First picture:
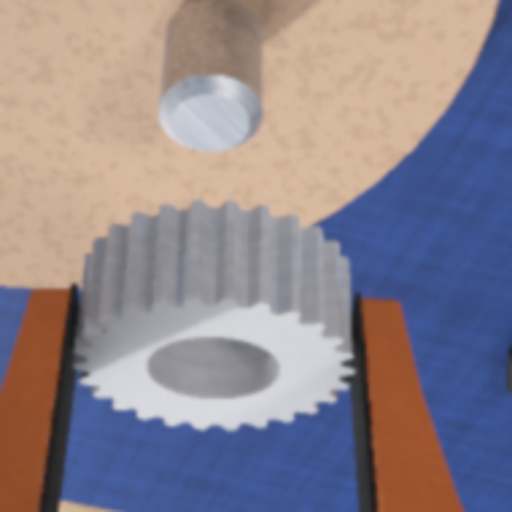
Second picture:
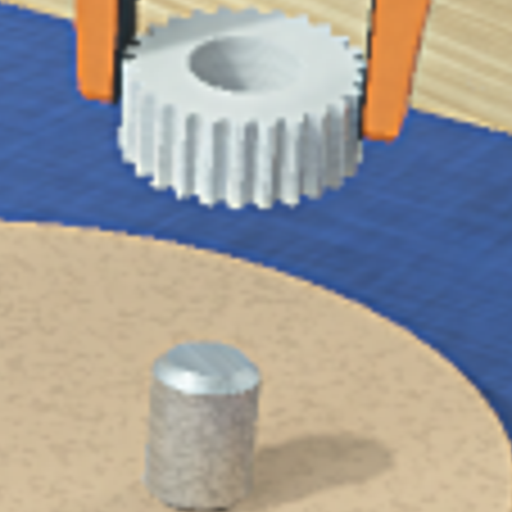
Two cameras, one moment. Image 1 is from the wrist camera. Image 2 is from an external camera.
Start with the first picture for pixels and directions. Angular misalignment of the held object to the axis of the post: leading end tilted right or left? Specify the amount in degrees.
0°
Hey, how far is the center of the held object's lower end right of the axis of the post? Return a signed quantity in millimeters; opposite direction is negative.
+1
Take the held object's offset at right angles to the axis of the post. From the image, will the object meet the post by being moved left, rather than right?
Yes
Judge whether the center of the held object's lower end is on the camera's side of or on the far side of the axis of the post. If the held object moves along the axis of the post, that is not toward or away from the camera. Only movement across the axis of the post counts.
camera's side
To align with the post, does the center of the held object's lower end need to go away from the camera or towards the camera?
away
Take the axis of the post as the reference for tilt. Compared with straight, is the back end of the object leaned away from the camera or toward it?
Away from the camera
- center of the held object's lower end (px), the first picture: [216, 274]
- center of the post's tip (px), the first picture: [210, 123]
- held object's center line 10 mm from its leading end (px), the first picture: [213, 361]
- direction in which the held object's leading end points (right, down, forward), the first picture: [0.03, -0.73, 0.69]
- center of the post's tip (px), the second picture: [207, 358]
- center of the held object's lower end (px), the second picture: [241, 144]
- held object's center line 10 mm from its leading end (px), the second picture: [245, 70]
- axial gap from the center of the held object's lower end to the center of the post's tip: 27 mm
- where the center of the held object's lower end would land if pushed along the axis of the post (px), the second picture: [223, 349]
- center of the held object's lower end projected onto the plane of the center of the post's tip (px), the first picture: [221, 104]
